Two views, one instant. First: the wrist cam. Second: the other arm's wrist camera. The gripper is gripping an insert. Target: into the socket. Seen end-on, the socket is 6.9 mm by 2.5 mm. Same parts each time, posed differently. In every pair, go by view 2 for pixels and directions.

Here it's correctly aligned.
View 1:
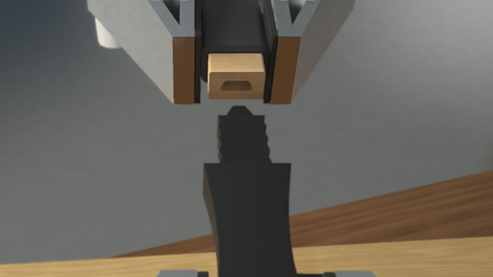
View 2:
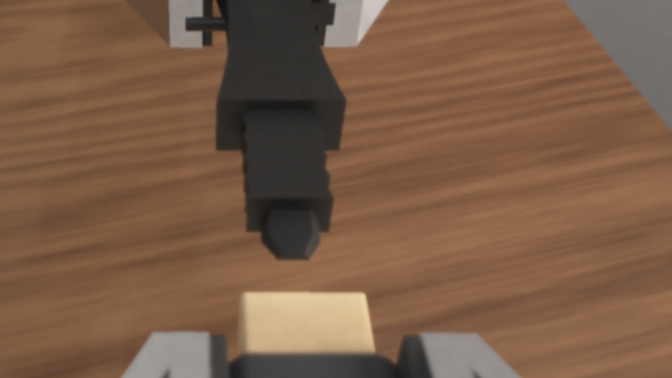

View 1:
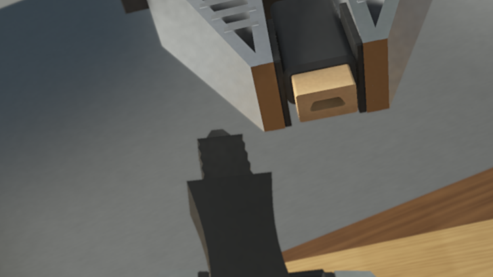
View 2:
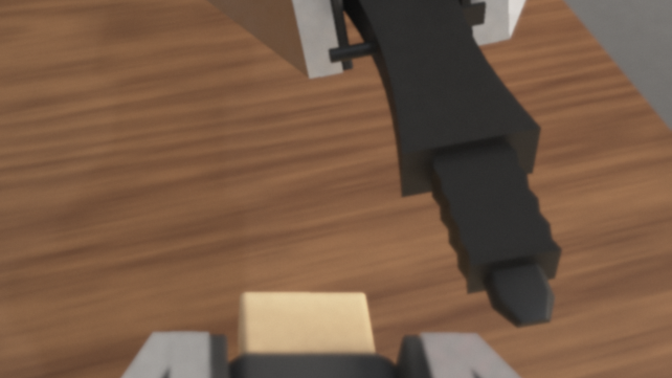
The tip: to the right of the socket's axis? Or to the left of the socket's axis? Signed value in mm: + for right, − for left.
21.0
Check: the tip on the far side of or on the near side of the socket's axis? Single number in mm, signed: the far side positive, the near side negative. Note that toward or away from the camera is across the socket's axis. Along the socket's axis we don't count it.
7.8
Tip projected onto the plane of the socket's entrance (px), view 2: (535, 325)
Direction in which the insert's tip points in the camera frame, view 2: [0.09, 0.74, -0.67]

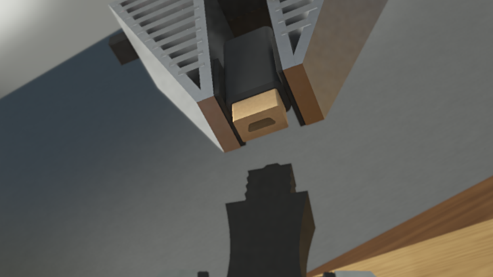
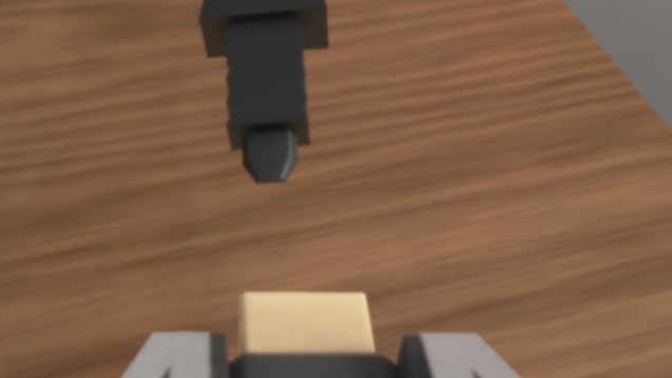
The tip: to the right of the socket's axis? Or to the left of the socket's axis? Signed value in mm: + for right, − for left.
-1.6
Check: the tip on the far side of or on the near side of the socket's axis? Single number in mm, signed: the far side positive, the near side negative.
-1.5
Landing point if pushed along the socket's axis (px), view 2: (282, 307)
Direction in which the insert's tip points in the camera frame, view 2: [-0.02, 0.85, -0.52]

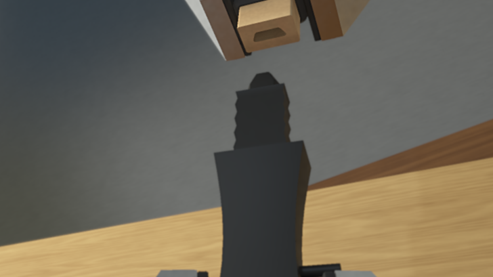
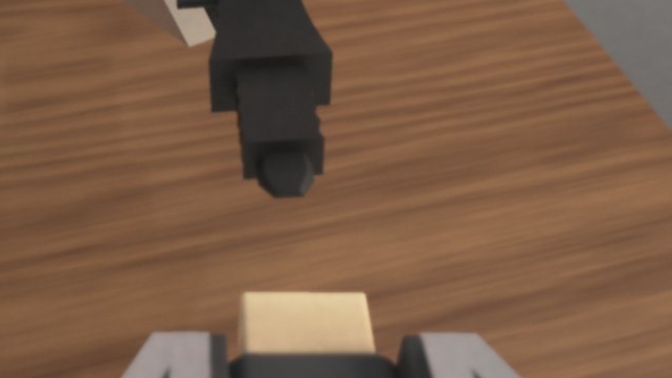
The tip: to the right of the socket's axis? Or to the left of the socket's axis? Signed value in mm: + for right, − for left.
0.3
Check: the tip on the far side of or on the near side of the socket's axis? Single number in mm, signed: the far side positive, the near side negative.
-2.0
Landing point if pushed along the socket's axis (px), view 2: (301, 302)
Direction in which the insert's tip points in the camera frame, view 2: [0.02, 0.63, -0.78]
